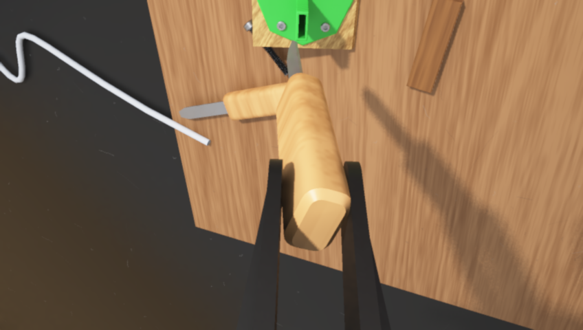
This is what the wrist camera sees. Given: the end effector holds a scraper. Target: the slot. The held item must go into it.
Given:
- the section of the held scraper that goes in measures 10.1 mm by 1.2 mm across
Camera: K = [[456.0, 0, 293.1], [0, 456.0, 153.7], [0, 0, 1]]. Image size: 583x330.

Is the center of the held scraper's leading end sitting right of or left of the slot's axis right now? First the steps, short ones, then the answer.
Tip at (290,44), slot at (302,26)
Gap along the axis ≈ 29.6 mm
Pushed straight in, it lands at (291,24)
Its miss has a component of 10.2 px left
Scale that way ≈ 1.92 px/mm
Offset = 10.2 / 1.92 = 5.3 mm
=> left
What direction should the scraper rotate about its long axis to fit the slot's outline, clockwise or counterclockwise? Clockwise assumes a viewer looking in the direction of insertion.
counterclockwise
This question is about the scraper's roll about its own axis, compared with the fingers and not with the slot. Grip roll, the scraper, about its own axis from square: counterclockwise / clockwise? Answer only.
clockwise
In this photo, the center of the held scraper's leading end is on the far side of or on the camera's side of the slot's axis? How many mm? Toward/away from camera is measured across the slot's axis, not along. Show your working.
Tip at (290,44), slot at (302,26)
Gap along the axis ≈ 29.6 mm
Pushed straight in, it lands at (291,24)
Its miss has a component of 2.2 px towards the camera
Scale that way ≈ 1.89 px/mm
Offset = 2.2 / 1.89 = 1.2 mm
=> camera's side, 1.2 mm
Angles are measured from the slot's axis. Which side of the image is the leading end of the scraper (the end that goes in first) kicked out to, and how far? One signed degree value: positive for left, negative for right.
4°
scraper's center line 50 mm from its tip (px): (298,94)
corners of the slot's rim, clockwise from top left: (298,14), (306,14), (305,38), (298,38)
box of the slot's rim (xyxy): [298, 14, 306, 38]
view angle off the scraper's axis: 22°
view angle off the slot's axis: 19°
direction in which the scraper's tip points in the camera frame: [-0.06, -0.57, 0.82]
